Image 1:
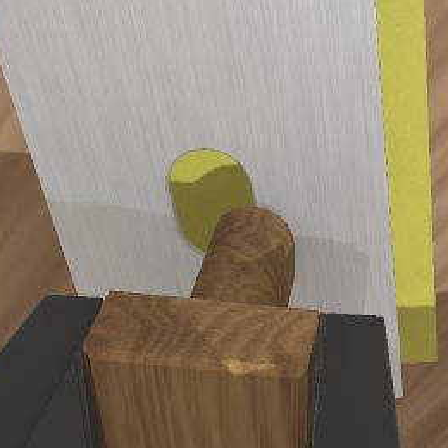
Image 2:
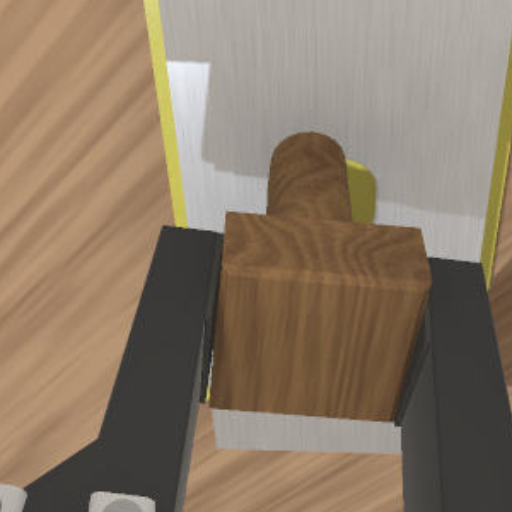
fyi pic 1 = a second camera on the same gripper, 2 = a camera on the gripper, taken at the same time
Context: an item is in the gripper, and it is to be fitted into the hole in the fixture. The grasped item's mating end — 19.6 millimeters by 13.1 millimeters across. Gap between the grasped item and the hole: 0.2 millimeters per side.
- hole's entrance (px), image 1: (213, 208)
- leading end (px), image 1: (255, 257)
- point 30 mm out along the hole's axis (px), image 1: (179, 311)
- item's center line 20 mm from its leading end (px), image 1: (232, 332)
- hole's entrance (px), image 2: (339, 204)
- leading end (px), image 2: (305, 179)
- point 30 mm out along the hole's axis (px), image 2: (339, 323)
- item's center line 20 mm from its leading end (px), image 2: (309, 250)
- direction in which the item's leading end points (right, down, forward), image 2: [0.02, -0.58, 0.81]
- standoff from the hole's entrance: 2.8 mm
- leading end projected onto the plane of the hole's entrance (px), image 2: (306, 169)
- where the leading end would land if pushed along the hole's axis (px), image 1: (257, 248)
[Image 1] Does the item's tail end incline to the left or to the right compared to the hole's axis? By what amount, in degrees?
left, 2 degrees
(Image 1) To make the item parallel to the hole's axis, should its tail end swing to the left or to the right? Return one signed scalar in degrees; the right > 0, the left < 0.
2
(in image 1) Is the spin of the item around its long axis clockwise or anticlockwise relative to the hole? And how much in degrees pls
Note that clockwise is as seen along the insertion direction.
clockwise, 8 degrees
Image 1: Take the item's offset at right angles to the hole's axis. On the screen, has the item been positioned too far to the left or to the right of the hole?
It has been positioned too far to the right.
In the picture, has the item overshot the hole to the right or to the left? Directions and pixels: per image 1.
It has overshot to the right.
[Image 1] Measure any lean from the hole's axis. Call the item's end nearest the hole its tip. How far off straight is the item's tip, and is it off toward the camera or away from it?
4°, toward the camera
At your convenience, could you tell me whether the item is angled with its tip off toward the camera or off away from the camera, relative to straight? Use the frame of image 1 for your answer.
Toward
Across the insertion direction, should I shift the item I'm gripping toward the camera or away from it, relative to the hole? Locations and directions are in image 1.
I should shift it toward the camera.
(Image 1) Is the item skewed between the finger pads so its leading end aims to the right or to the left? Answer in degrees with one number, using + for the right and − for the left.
3
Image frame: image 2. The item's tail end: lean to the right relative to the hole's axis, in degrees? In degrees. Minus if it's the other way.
3
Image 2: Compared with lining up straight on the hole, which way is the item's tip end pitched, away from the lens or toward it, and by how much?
Away from the lens, 3°
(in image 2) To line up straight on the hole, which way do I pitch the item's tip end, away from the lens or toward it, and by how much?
Toward the lens, 3°
